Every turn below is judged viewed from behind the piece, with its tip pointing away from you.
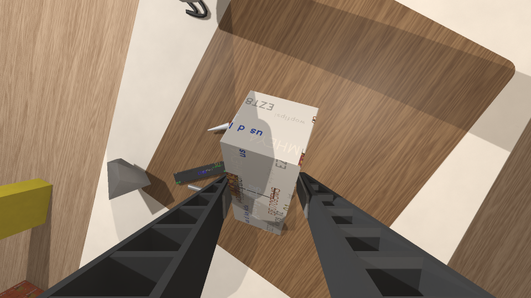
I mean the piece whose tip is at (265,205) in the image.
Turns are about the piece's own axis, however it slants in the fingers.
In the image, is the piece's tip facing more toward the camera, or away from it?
Away
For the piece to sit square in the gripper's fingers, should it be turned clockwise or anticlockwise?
Anticlockwise
